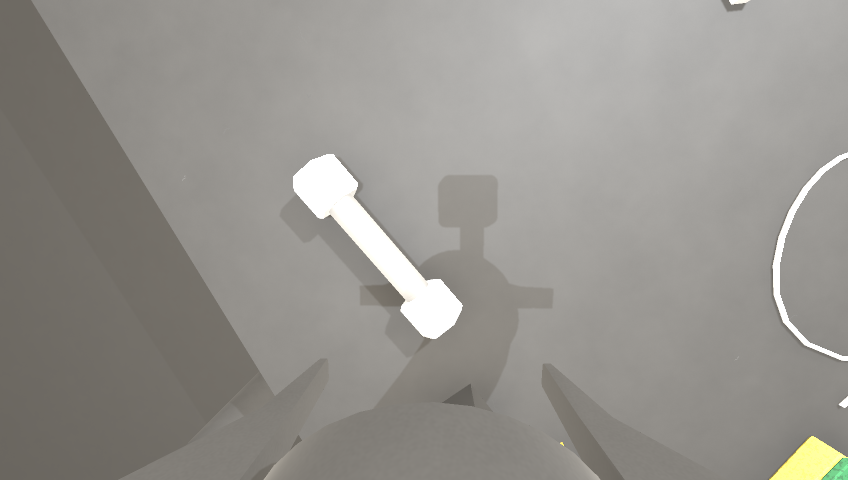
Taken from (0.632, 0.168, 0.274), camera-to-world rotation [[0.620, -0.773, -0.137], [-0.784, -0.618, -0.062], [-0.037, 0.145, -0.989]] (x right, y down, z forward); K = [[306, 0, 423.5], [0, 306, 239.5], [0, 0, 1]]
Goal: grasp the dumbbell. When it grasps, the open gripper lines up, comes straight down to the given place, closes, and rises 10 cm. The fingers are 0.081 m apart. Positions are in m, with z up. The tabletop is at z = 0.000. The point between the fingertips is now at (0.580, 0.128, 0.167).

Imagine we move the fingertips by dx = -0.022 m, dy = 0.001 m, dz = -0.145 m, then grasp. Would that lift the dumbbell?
No.

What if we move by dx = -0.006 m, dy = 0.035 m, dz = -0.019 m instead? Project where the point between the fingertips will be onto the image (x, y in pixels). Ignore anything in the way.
(363, 308)

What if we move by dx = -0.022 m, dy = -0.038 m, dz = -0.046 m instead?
(464, 392)

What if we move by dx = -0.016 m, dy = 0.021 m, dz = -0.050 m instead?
(384, 316)

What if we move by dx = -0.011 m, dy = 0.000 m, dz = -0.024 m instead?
(418, 359)

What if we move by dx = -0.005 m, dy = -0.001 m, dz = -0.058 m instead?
(430, 321)

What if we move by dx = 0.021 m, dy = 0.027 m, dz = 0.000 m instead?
(413, 286)

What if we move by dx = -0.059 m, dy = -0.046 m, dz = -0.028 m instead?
(432, 475)

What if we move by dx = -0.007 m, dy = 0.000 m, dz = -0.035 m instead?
(425, 341)
